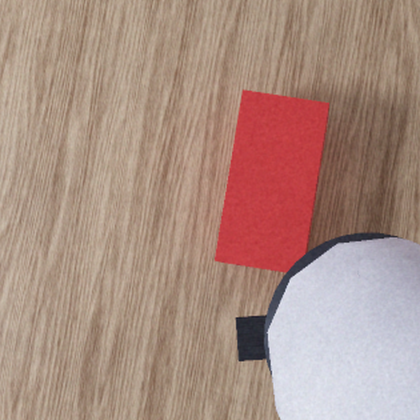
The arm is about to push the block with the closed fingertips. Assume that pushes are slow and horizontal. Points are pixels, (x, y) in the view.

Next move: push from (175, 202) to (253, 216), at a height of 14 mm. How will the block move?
It slides, and turns counterclockwise by about 35° (seen from above).
